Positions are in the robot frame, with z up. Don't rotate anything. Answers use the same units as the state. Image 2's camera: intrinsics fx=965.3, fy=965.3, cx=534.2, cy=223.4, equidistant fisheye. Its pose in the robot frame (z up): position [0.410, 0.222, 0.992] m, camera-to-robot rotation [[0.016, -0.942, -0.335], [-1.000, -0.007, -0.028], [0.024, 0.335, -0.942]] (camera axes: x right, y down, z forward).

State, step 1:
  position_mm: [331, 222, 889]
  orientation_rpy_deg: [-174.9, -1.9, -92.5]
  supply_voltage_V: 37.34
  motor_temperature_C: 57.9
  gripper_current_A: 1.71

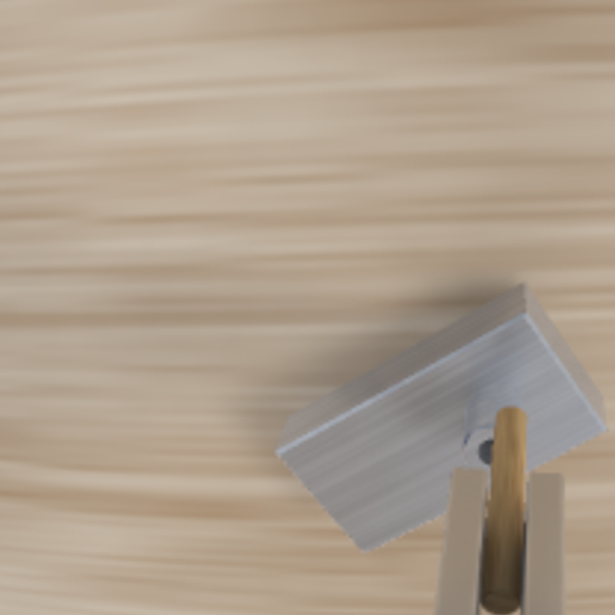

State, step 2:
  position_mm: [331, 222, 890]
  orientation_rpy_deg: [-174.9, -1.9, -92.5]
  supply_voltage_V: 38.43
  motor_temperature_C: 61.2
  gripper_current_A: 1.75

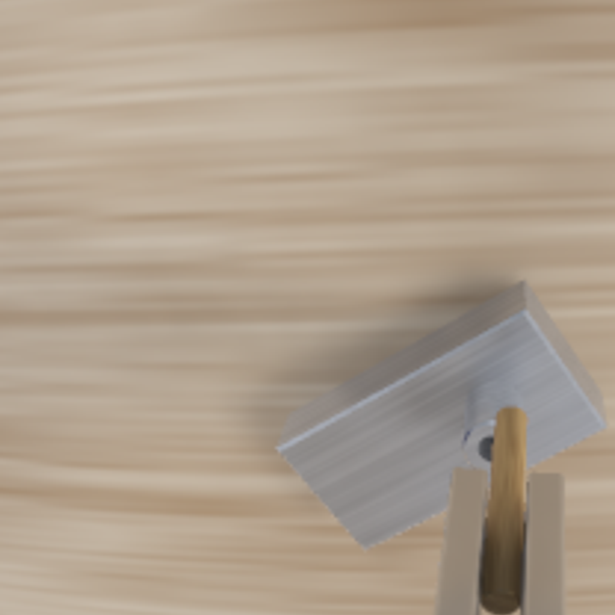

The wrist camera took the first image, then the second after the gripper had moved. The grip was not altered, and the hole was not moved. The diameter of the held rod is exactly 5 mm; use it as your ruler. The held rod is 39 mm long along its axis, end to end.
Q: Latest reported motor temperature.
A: 61.2 C

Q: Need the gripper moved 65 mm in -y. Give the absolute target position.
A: [331, 157, 890]

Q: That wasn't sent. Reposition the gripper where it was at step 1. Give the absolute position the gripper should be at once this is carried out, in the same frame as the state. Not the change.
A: [331, 222, 889]
